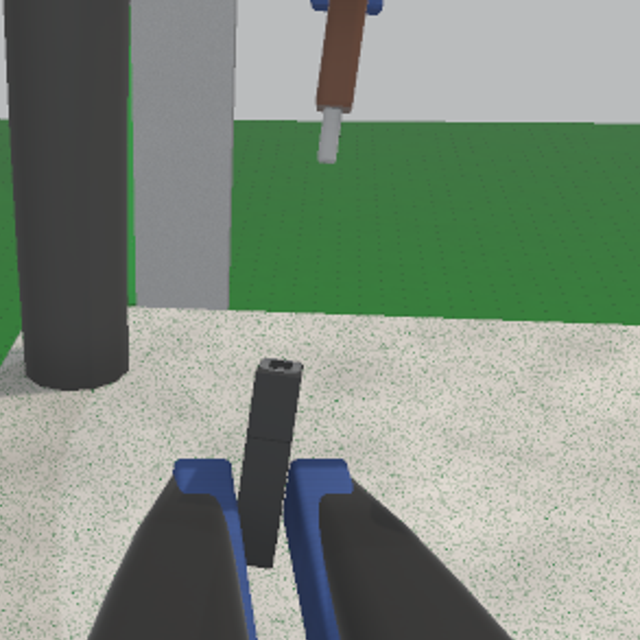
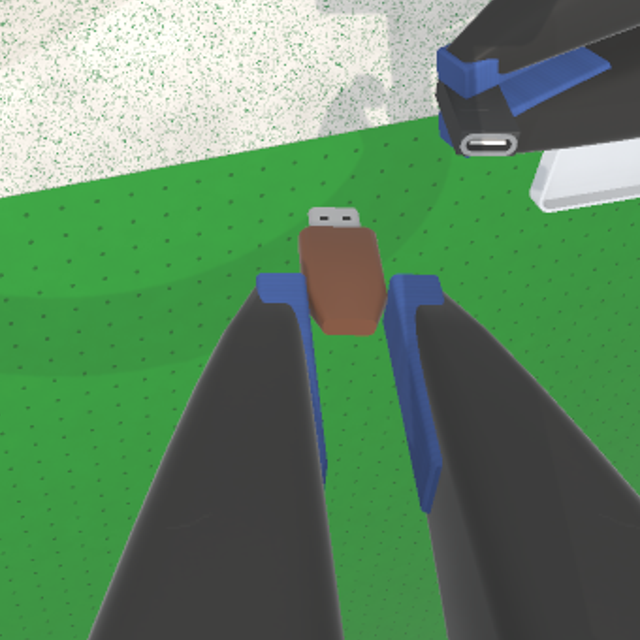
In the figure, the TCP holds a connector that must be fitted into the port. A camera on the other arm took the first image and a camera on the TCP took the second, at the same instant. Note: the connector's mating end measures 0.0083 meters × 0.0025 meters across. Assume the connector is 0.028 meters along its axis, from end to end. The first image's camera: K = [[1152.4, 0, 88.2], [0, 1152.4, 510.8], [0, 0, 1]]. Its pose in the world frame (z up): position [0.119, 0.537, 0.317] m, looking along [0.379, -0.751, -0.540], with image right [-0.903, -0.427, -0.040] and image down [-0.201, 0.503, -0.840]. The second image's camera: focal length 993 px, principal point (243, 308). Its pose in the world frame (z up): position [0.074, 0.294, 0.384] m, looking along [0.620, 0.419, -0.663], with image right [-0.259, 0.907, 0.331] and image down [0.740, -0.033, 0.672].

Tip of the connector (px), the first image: (326, 162)
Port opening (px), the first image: (280, 365)
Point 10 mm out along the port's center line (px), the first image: (292, 281)
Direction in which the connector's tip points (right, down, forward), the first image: [-0.09, 0.96, 0.26]
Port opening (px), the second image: (488, 145)
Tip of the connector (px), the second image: (332, 212)
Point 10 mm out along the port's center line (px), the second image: (500, 174)
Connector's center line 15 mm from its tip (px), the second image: (341, 269)
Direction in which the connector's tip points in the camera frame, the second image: [-0.02, -0.65, 0.76]
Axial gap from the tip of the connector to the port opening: 24.8 mm
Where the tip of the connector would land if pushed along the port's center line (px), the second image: (320, 135)
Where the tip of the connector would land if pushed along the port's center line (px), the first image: (300, 338)

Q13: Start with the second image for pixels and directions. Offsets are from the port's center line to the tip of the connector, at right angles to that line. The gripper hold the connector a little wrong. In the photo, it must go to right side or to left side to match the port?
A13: Right side

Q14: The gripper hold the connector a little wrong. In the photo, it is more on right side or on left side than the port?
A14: Left side

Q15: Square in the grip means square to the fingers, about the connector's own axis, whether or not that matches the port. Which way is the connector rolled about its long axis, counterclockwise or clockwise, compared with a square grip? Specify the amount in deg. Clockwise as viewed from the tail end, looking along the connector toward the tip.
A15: 0°

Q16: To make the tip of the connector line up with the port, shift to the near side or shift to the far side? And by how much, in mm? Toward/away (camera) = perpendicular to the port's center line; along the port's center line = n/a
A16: 13.0 mm to the far side

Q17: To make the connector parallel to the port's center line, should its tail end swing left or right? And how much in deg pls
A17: 1° right

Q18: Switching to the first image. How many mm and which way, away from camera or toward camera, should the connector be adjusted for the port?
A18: 31.6 mm toward the camera.

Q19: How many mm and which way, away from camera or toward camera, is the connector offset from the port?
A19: 31.6 mm away from the camera.
